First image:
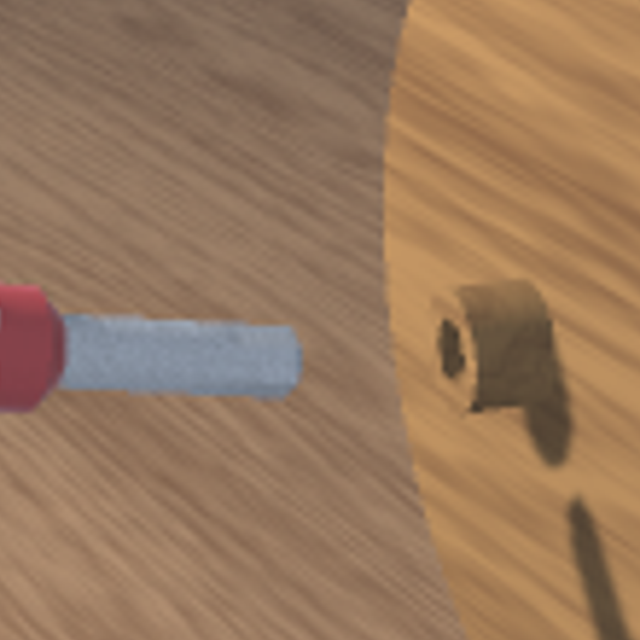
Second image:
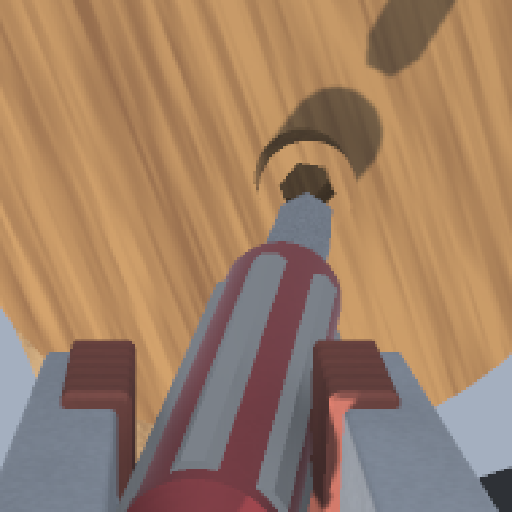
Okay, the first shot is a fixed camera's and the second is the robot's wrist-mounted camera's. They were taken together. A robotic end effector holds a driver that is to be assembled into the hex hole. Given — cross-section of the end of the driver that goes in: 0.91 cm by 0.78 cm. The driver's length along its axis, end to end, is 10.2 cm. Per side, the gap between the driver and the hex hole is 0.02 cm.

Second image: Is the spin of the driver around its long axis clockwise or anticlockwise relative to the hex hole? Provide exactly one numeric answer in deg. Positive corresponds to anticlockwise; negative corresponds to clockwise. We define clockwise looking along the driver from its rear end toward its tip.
-21

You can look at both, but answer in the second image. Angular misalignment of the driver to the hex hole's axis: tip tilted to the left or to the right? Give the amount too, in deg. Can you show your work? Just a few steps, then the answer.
Tip at (306, 220)
50 mm back along its center line: (266, 346)
If it were straight, that would be at (345, 319)
The difference has a component of 76.5 px to the left
At about 8.34 px/mm, that's 76.5 / 8.34 = 9.2 mm
Its rear end leans asin(9.2 / 50) = 11° that way, so its tip points to the right
Answer: 11° right

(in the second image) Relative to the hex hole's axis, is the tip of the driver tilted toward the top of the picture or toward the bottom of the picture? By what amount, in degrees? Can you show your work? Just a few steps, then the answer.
Tip at (306, 220)
50 mm back along its center line: (266, 346)
If it were straight, that would be at (345, 319)
The difference has a component of 29.9 px toward the bottom of the picture
At about 7.99 px/mm, that's 29.9 / 7.99 = 3.7 mm
Its rear end leans asin(3.7 / 50) = 4° that way, so its tip points toward the top of the picture
Answer: 4° up

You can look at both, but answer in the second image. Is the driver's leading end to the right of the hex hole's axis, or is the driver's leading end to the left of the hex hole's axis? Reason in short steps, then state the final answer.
Tip at (306, 220), hex hole at (307, 189)
Gap along the axis ≈ 21.6 mm
Pushed straight in, it lands at (294, 189)
Its miss has a component of 12.9 px to the left
Scale that way ≈ 5.98 px/mm
Offset = 12.9 / 5.98 = 2.2 mm
Answer: Left

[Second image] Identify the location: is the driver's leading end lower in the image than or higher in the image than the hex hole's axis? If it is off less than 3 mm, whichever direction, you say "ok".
ok

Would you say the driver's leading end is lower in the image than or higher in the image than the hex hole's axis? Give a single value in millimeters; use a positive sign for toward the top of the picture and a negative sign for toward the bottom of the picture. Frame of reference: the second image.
-0.1

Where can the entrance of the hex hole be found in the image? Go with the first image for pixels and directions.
(451, 352)

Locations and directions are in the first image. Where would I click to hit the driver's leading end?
(291, 362)

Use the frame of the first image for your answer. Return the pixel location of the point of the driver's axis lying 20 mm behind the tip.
(138, 354)

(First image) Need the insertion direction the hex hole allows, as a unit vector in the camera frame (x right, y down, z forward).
[0.85, -0.13, 0.51]

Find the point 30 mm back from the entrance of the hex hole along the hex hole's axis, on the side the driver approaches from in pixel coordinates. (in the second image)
(326, 233)

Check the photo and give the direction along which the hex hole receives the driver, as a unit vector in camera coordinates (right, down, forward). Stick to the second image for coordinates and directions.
[0.00, -0.37, 0.93]

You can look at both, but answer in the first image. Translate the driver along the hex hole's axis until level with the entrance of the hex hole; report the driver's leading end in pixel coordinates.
(453, 338)
